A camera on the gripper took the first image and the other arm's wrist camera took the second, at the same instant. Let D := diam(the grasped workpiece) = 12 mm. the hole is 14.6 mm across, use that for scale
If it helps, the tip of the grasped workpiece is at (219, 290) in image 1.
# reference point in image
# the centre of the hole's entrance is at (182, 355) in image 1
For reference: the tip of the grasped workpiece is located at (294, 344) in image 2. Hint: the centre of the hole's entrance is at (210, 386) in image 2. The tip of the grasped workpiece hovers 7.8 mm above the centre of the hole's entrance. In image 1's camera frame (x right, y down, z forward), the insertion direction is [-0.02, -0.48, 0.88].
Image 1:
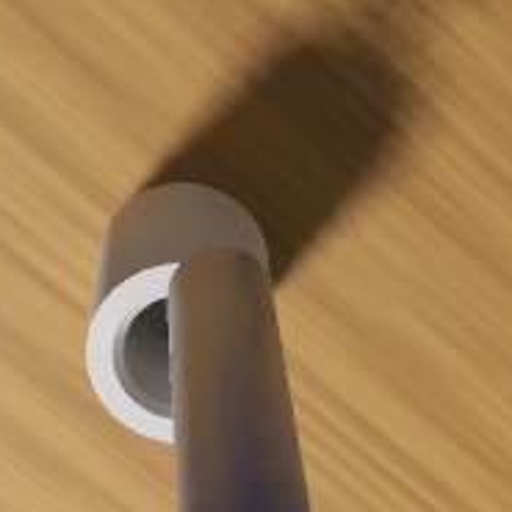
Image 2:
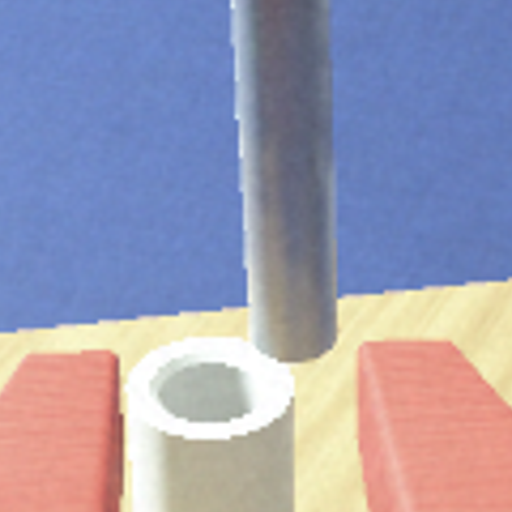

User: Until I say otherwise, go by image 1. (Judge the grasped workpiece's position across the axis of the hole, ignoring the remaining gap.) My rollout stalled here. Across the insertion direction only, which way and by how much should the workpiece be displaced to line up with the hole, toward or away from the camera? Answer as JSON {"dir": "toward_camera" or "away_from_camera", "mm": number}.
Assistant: {"dir": "away_from_camera", "mm": 11}
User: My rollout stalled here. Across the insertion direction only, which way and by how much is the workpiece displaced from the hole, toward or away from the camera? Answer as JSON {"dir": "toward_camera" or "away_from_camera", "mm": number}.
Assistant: {"dir": "toward_camera", "mm": 11}
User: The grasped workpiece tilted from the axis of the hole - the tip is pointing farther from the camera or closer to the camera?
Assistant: Closer
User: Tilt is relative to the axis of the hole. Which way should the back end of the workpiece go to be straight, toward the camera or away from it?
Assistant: Toward the camera, by 2°.
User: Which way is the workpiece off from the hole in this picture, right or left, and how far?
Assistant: Right, 4 mm
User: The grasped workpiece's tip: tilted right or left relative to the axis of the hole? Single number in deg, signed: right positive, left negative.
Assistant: -1
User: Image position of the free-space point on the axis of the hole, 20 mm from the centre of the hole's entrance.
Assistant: (182, 424)
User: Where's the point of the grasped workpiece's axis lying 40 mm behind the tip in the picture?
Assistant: (237, 453)
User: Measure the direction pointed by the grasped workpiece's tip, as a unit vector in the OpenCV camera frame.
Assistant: [-0.05, -0.51, 0.86]
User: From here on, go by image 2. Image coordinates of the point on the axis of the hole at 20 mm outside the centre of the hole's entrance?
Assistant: (206, 266)
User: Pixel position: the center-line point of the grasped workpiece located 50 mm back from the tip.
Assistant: (281, 20)
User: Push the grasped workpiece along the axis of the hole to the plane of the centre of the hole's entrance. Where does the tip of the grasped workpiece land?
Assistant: (294, 390)
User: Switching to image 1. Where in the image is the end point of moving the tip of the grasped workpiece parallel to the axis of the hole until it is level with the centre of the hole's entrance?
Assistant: (218, 267)
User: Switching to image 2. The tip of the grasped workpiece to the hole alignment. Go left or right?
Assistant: Left
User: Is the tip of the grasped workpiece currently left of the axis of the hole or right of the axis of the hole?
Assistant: Right
